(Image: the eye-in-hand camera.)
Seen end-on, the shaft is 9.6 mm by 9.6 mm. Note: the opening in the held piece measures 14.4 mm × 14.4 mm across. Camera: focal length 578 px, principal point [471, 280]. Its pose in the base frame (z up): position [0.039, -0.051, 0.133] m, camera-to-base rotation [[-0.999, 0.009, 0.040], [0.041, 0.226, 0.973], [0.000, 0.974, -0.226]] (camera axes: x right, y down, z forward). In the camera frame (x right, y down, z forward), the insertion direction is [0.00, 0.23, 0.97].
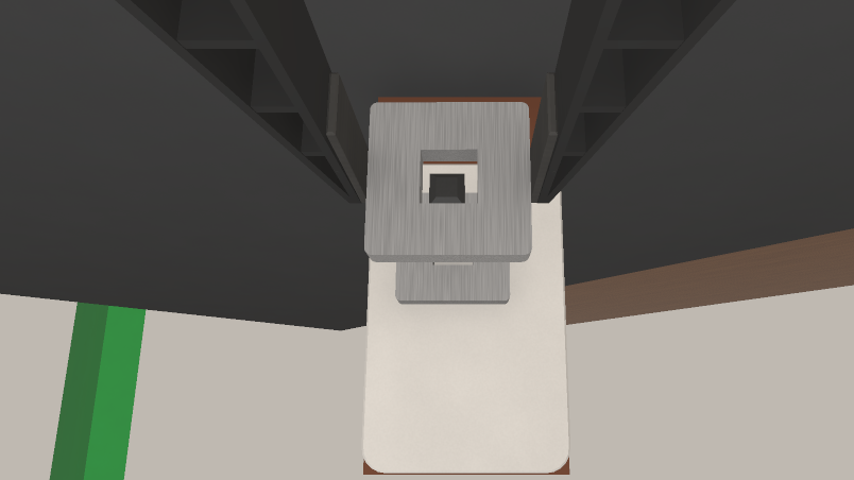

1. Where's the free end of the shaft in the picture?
[446, 186]

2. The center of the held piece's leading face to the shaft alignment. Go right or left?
left

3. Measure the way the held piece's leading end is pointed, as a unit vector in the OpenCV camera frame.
[0.00, 0.23, 0.97]

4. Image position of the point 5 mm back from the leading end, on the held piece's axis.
[449, 179]

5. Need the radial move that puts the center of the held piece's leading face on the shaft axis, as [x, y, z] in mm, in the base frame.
[1.1, 0.0, -1.7]

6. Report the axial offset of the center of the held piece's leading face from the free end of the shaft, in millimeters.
4.1 mm

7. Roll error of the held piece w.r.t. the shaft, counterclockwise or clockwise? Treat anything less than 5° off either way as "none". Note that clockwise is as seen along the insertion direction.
none

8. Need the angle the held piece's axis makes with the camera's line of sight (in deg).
22.4°

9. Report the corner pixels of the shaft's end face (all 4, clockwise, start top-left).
[436, 177], [457, 177], [457, 196], [436, 196]

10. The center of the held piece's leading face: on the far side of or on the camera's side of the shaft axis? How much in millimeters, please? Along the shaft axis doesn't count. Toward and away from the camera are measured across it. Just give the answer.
camera's side, 1.8 mm

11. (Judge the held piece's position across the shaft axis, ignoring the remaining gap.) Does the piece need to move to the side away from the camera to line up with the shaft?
Yes

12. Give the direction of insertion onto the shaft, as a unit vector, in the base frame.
[0.04, 1.00, 0.00]

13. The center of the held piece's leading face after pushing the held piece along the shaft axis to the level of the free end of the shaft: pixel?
[450, 192]

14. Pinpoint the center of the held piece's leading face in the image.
[450, 187]

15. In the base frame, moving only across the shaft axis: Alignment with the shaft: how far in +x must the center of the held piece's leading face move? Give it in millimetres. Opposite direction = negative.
1.1

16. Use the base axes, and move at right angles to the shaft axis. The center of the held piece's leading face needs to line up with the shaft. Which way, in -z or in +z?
-z

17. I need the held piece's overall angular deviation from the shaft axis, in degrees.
0.3°
